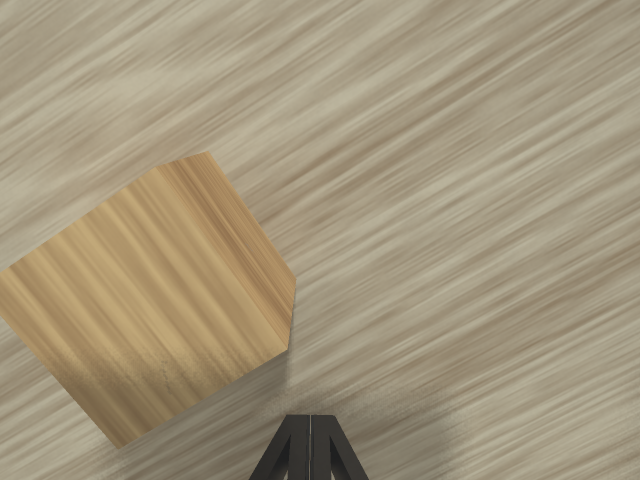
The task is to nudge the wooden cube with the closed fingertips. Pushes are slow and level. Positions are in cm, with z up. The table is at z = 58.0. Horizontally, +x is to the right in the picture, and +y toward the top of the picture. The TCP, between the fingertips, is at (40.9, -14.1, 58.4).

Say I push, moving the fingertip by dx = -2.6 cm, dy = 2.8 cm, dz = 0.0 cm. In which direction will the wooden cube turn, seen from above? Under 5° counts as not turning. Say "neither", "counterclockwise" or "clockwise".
clockwise
